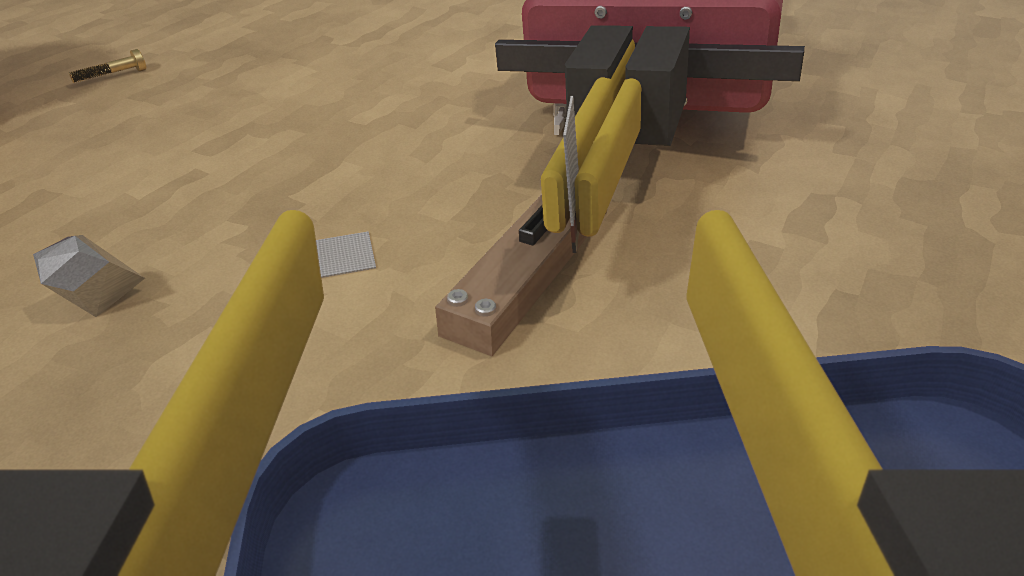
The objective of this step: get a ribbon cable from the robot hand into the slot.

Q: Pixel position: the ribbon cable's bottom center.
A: x=577, y=230

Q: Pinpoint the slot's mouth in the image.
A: x=544, y=211

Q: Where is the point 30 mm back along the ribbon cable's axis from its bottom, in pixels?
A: x=570, y=146

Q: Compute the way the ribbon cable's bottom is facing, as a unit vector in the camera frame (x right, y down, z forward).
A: [0.13, 0.77, 0.63]

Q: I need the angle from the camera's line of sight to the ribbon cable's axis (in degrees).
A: 54 degrees

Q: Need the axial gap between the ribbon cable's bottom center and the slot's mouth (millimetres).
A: 8.9 mm

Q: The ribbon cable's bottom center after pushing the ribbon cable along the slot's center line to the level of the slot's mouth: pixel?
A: x=576, y=253

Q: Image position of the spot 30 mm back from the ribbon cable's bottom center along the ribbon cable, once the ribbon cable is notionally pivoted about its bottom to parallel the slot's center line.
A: x=581, y=144

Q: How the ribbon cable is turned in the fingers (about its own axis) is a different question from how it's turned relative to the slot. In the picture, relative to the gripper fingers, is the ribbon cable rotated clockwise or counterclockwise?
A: It's rotated counterclockwise.

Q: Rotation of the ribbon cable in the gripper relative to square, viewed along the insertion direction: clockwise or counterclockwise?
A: Counterclockwise

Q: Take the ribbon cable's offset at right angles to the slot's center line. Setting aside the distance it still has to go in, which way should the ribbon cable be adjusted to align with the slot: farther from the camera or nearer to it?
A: Farther

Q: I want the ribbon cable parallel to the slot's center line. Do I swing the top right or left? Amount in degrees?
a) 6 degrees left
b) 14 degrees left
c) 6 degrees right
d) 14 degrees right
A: c

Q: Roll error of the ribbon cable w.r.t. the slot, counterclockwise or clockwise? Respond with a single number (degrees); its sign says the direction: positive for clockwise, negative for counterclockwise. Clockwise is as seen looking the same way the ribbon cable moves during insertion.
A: -20

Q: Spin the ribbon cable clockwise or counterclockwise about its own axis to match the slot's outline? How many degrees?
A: Clockwise, 20 degrees

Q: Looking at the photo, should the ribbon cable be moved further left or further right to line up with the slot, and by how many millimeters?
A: Further left, 11.0 mm

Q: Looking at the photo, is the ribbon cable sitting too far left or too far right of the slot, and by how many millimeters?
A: Too far right, 11.0 mm

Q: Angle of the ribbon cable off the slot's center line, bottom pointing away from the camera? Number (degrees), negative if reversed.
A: +1

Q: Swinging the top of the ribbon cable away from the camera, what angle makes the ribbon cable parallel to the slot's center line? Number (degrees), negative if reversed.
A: +1

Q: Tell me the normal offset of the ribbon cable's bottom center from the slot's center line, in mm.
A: 26.4 mm
